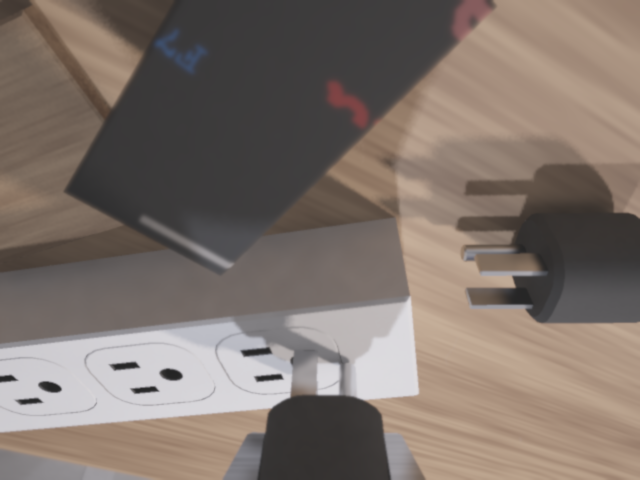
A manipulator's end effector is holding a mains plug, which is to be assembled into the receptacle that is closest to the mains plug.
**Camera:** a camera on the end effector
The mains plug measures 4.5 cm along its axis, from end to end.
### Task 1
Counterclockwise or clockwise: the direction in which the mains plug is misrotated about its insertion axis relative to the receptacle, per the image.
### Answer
clockwise

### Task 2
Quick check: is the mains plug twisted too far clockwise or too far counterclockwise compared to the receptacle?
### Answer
clockwise

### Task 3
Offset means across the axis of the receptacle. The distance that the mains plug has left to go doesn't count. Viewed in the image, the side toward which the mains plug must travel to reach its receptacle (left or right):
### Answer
Left

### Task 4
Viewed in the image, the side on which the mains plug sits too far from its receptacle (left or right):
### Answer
Right

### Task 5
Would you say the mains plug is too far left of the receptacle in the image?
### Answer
No

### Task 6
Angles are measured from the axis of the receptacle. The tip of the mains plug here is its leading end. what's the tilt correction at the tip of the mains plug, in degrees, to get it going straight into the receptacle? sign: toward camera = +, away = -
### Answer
+6°
